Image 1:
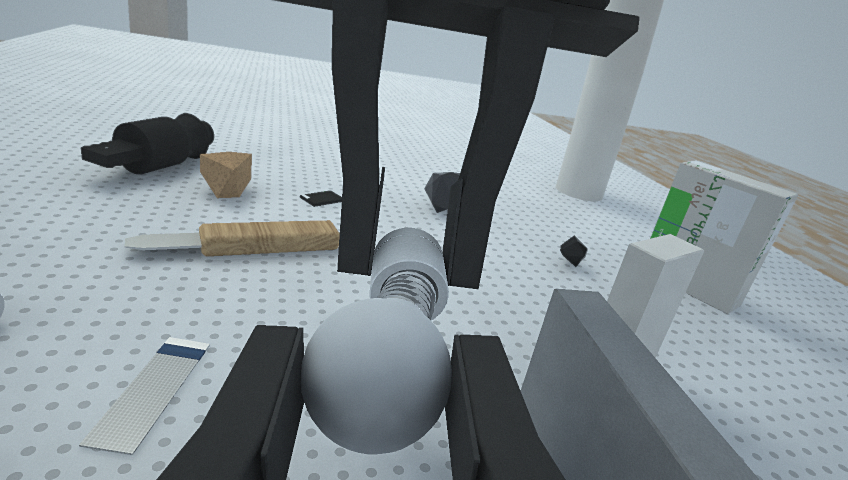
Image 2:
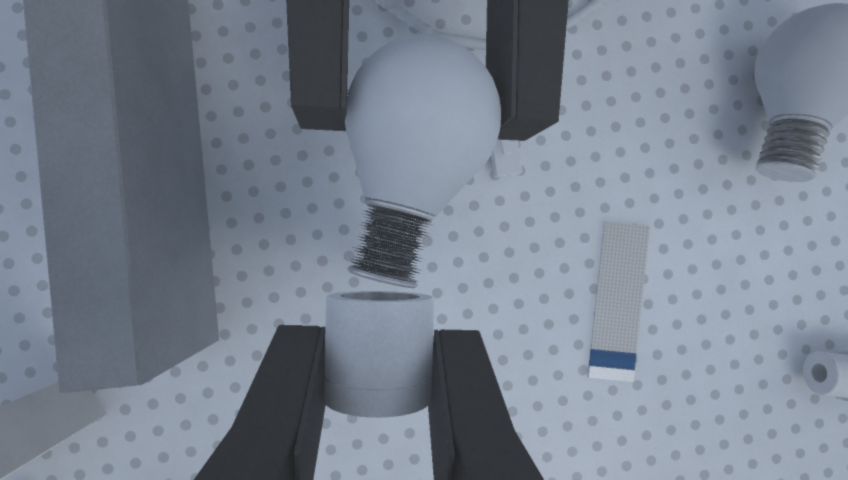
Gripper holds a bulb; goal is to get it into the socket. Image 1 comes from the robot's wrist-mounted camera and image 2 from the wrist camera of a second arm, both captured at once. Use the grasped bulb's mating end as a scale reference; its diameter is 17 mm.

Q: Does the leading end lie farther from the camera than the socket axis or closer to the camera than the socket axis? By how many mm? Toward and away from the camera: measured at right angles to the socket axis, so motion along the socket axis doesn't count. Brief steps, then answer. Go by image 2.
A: Image 2: leading end at (381,279), socket at (380,296)
Image 1: leading end at (409,294), socket at (409,295)
Let g be the gap along the axis, d the offset away from image 2's camera, and s the offset to the right in image 2
s ≈ 0.2 mm
In image 2 it looks 3.7 mm out along the axis: 0.99 g + 0.1 d = 3.7
In image 1 it looks -0.1 mm out along the axis: 0.53 g + 0.84 d - 0.14 s = -0.1
Solving: g = 4.0 mm, d = -2.6 mm
So: Closer, 2.6 mm
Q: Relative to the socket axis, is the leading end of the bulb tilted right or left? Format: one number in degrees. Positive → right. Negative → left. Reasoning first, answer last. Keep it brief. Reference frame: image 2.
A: Leading end at (381,279)
50 mm back along its center line: (435,67)
If it were straight, that would be at (386,59)
The difference has a component of 49.1 px right
At about 4.38 px/mm, that's 49.1 / 4.38 = 11.2 mm
Its rear end leans asin(11.2 / 50) = 13° that way, so its leading end points left
So: -13
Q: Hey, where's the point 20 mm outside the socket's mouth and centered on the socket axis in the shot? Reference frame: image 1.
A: (410,333)
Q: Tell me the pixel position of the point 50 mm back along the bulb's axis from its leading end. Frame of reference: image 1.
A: (362,408)
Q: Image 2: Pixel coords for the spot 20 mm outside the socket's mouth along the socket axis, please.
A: (382,209)
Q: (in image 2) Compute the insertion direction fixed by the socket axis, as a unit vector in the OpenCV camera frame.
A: [-0.02, 1.00, -0.01]
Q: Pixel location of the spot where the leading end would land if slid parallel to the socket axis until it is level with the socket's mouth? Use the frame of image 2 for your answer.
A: (381,297)
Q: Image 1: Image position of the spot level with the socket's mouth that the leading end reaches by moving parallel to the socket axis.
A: (409,287)
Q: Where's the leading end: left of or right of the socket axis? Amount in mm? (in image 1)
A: Right, 0.2 mm
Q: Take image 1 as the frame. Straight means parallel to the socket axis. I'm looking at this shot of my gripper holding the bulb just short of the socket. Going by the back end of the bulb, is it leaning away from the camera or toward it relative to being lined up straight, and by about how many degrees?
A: Toward the camera, 3°
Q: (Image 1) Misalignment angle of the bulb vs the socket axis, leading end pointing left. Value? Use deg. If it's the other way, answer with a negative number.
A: -13
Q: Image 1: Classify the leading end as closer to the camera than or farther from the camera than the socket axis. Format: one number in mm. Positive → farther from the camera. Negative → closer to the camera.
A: -2.7
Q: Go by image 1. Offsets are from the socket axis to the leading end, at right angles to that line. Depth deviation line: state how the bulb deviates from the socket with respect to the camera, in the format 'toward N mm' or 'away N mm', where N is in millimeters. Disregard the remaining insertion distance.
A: toward 2.7 mm
